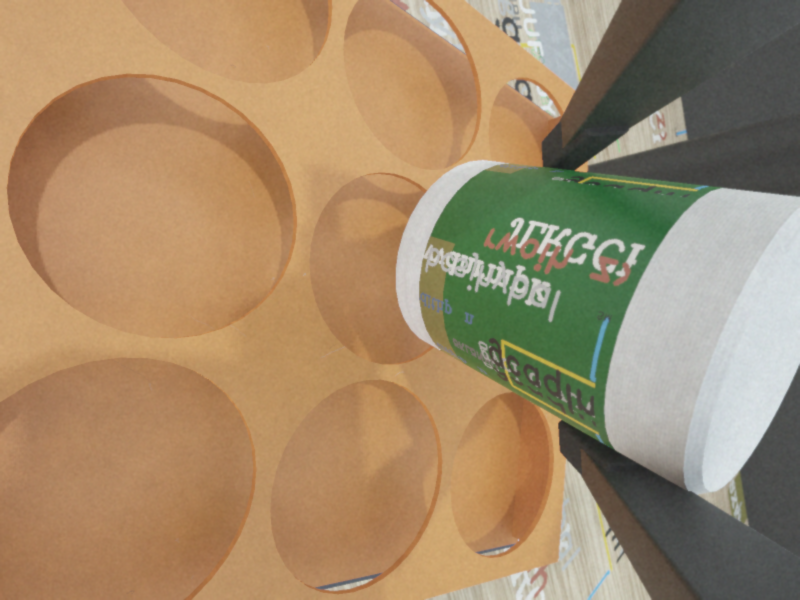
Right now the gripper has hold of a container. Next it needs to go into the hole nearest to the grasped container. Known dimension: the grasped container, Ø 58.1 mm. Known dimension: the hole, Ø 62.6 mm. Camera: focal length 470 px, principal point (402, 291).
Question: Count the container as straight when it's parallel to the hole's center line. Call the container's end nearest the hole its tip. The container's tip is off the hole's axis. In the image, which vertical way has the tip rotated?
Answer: Up
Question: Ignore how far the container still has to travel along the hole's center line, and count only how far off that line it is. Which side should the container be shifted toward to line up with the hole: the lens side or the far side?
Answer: the lens side
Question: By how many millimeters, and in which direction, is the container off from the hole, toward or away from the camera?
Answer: 12 mm away from the camera
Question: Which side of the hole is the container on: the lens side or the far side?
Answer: the far side
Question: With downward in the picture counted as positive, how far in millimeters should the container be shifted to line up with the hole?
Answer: +1 mm
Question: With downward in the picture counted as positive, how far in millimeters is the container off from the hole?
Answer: -1 mm
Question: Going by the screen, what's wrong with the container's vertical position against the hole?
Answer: It's high
